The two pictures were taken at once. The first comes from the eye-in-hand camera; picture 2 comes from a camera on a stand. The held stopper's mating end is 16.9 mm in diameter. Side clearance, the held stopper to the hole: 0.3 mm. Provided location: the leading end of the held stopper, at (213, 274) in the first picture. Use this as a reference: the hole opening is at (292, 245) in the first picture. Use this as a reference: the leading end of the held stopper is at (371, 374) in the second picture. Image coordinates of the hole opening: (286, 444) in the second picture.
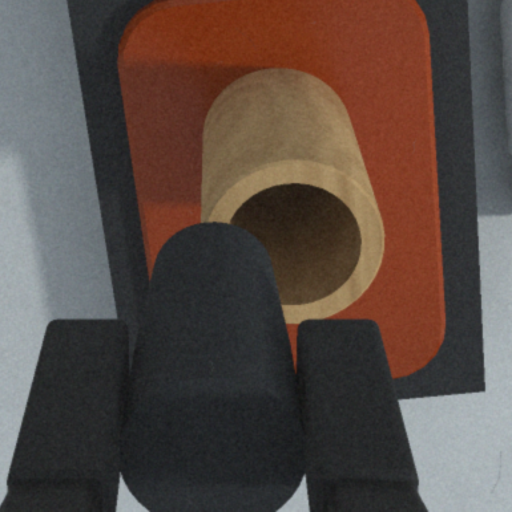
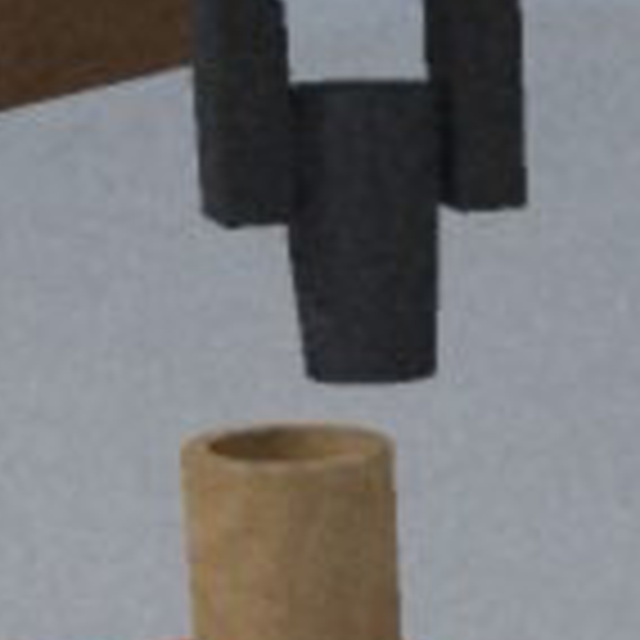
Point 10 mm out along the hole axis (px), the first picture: (298, 288)
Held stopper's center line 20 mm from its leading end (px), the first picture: (212, 383)
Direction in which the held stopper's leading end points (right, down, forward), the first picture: [0.00, -0.32, 0.95]
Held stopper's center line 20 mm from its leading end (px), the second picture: (360, 187)
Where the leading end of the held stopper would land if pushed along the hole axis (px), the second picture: (374, 436)
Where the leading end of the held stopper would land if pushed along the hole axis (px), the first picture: (213, 245)
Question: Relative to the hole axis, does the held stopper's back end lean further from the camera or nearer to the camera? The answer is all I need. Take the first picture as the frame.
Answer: Further
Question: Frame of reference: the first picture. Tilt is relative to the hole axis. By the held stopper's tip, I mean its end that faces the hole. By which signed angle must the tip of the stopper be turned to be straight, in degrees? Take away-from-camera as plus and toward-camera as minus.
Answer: +2°
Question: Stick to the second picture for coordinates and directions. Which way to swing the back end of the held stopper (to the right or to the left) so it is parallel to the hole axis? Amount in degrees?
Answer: 0°
